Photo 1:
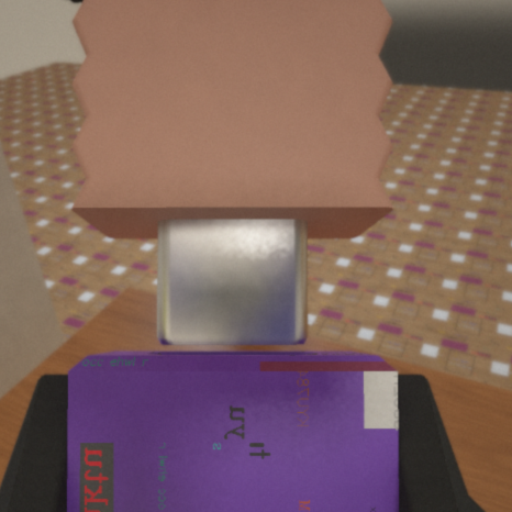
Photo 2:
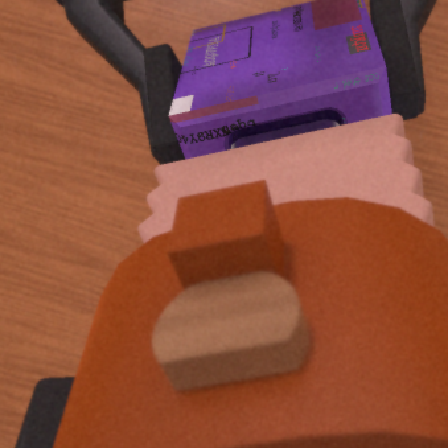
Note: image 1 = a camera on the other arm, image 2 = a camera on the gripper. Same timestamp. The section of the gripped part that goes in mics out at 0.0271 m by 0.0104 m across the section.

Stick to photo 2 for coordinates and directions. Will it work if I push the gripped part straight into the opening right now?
Yes. It's lined up and straight, so push it straight in.
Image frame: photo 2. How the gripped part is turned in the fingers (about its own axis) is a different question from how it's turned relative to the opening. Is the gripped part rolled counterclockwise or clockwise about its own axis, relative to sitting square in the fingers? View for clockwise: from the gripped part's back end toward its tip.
counterclockwise
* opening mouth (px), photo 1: [232, 352]
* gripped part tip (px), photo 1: [232, 344]
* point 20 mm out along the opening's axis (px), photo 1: [232, 244]
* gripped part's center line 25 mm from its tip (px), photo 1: [232, 208]
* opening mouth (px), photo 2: [287, 143]
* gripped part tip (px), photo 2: [287, 146]
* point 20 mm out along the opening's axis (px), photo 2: [289, 187]
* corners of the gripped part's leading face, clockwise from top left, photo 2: [230, 140], [336, 116], [343, 153], [242, 175]
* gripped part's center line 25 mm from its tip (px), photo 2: [289, 204]
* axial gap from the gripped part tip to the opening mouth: 1.6 mm
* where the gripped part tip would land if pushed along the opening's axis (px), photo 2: [287, 143]
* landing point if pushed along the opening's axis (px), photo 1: [232, 352]
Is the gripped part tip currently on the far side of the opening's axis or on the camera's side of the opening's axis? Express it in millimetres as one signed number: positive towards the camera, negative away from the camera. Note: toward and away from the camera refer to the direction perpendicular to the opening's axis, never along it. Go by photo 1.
0.0
